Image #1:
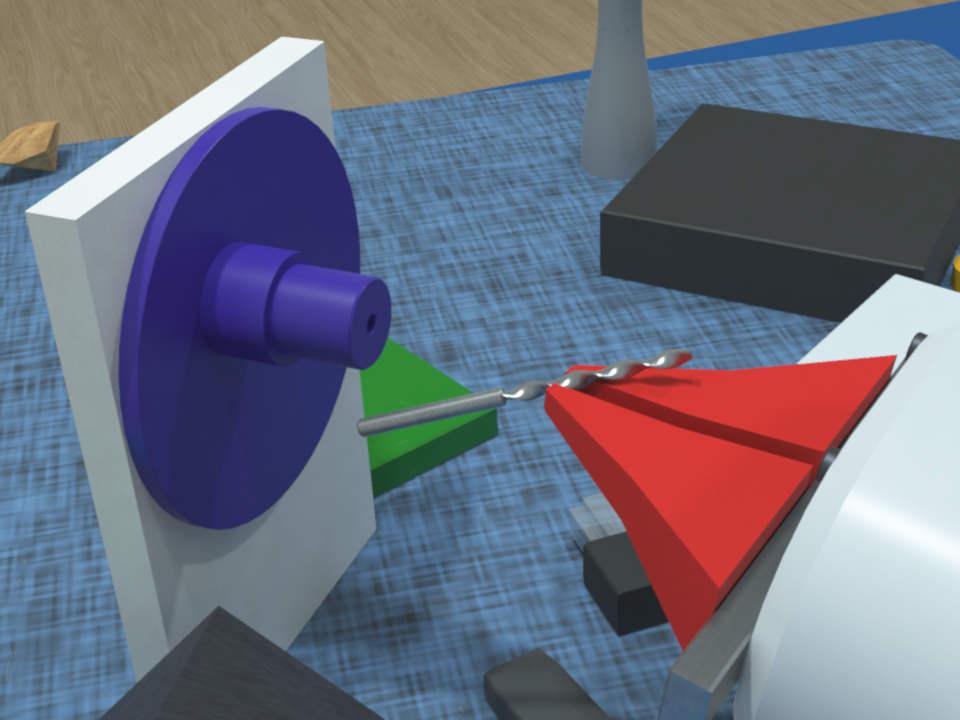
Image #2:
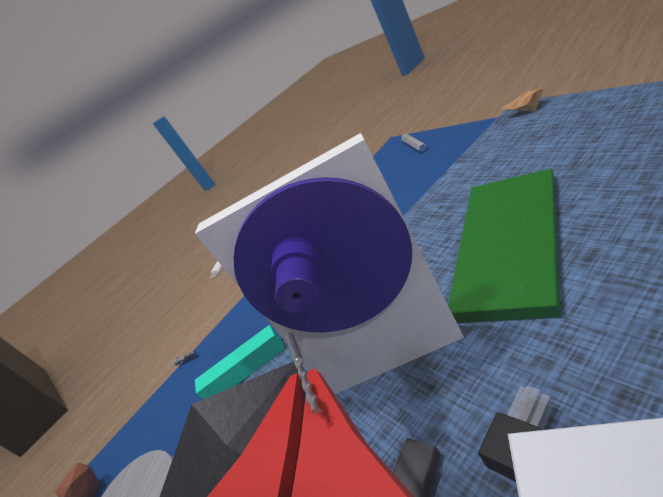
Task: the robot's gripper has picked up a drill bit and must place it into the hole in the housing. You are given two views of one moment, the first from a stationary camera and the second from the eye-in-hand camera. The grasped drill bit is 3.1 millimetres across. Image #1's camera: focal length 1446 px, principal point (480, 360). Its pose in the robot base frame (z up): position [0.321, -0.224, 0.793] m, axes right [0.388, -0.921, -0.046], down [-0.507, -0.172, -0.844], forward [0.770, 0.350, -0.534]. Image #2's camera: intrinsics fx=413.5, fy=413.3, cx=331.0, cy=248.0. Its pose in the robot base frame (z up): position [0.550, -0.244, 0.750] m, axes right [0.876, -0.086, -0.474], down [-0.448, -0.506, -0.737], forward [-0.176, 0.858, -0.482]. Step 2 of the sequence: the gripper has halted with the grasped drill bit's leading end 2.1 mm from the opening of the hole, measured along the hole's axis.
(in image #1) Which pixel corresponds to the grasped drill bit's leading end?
(359, 428)
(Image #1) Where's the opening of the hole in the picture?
(371, 324)
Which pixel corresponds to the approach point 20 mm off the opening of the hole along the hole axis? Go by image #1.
(481, 344)
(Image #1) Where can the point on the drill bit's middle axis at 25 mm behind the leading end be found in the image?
(503, 396)
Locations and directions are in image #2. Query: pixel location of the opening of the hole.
(296, 296)
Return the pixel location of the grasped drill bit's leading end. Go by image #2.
(289, 336)
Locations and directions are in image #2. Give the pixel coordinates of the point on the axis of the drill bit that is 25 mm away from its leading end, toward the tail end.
(299, 362)
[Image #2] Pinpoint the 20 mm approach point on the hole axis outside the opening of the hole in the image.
(297, 333)
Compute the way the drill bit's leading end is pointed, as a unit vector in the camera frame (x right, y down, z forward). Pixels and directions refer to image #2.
[-0.22, -0.13, 0.97]
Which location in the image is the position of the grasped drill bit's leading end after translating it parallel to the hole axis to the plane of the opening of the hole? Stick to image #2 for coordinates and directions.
(289, 332)
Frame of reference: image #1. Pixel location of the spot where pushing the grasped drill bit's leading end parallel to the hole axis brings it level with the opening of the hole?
(348, 426)
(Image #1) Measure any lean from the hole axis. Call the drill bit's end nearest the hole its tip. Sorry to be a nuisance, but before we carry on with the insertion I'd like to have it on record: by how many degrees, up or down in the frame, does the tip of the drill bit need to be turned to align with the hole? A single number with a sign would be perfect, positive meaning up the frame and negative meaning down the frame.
+23°
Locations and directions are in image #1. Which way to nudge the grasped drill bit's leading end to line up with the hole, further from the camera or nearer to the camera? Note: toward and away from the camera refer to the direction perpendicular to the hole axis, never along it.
further
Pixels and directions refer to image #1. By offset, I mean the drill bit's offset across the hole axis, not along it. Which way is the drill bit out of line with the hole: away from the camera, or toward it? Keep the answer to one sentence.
It is out of line toward the camera.
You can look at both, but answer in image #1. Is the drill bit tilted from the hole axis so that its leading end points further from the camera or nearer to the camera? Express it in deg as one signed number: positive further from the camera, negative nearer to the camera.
-5
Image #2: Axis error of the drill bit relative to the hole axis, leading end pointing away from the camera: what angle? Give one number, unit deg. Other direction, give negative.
+23
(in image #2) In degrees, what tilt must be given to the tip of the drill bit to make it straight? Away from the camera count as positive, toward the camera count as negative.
-23°
